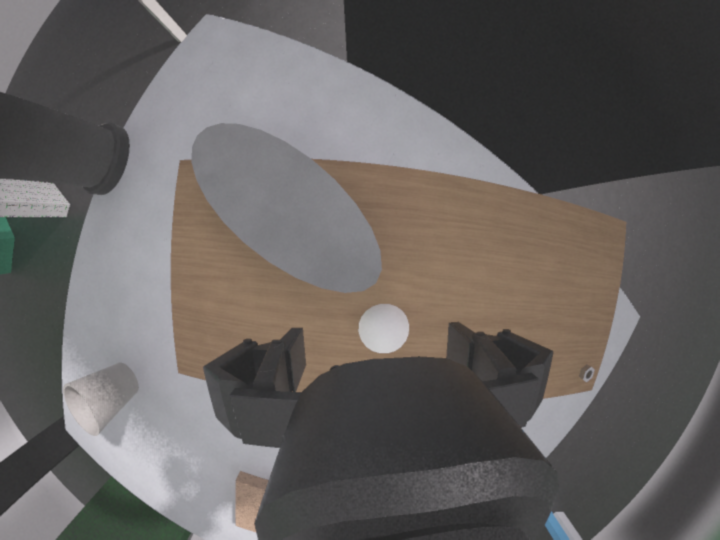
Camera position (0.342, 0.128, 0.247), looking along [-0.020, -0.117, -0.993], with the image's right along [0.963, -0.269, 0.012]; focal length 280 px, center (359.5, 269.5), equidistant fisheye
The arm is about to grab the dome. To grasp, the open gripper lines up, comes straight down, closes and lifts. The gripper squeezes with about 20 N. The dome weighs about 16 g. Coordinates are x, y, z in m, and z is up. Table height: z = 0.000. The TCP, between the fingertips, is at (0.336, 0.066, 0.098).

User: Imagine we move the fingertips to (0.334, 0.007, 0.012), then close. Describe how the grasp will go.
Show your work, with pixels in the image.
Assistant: Open fingertips: (339, 369) and (428, 365)
Their height above the table: 0.012 m
Way in: clear.
Between the pads: nothing. They close 0.004 m to the side of it.
Answer: The fingers miss it, and close on air.

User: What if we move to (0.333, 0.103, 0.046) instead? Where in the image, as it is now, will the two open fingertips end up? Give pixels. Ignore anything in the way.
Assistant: (298, 275) and (411, 272)

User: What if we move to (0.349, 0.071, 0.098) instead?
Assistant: (322, 334) and (464, 327)

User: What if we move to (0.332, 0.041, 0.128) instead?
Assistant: (303, 414) and (462, 405)

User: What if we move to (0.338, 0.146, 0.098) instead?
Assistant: (266, 210) and (418, 205)
